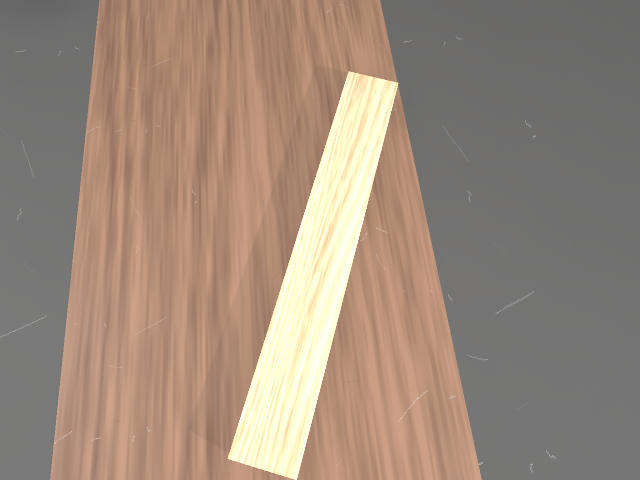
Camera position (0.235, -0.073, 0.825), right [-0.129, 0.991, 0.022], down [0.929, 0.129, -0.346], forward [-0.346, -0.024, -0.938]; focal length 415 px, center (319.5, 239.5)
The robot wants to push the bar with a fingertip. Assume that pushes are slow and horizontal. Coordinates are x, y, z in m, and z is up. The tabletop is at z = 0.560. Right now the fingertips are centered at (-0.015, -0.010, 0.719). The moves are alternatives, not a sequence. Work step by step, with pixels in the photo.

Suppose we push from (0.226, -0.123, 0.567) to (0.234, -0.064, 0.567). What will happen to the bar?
Center of mass: (326, 242)
Path: (229, 364) to (326, 392)
Looking along the push, its line passes 0.090 m right of the center of mass.
Pushing on the right turns it counterclockwise.
Answer: It slides, and turns counterclockwise by about 15° (seen from above).

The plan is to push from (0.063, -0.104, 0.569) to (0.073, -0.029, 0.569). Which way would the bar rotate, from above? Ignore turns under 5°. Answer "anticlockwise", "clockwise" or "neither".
Center of mass: (326, 242)
Path: (300, 135) to (403, 160)
Looking along the push, its line passes 0.074 m left of the center of mass.
Pushing on the left turns it clockwise.
Answer: clockwise

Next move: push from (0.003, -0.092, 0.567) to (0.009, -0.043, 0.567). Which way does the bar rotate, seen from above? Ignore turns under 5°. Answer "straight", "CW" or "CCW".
Center of mass: (326, 242)
Path: (327, 73) to (389, 88)
Looking along the push, its line passes 0.135 m left of the center of mass.
Pushing on the left turns it clockwise.
Answer: CW

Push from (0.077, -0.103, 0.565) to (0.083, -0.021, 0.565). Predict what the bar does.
Center of mass: (326, 242)
Path: (299, 155) to (412, 176)
Looking along the push, its line passes 0.062 m left of the center of mass.
Pushing on the left turns it clockwise.
Answer: It slides, and turns clockwise by about 30° (seen from above).

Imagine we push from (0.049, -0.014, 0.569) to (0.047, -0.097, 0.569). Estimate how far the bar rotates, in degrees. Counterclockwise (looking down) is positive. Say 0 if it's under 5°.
Center of mass: (326, 242)
Path: (425, 134) to (313, 118)
Looking along the push, its line passes 0.094 m right of the center of mass.
Pushing on the right turns it counterclockwise.
Answer: 21
